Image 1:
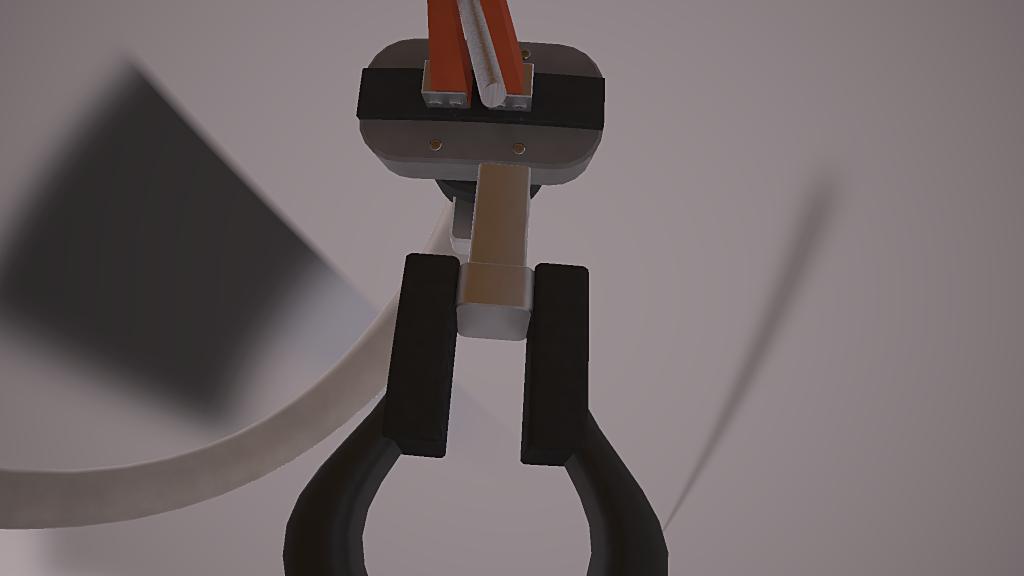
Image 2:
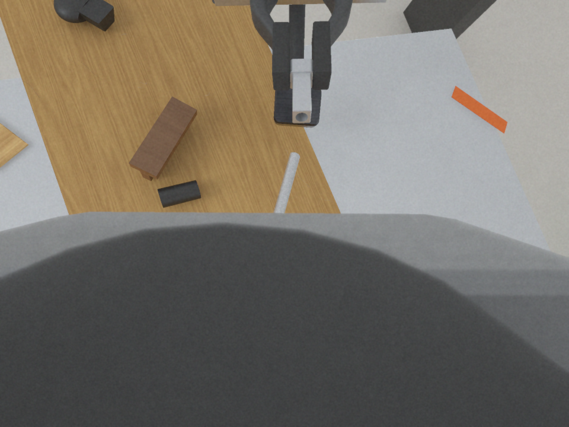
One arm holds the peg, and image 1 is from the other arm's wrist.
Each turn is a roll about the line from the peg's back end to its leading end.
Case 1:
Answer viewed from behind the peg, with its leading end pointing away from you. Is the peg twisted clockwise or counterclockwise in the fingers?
counterclockwise
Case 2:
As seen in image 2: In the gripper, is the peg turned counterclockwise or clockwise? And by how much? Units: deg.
counterclockwise, 3.9°
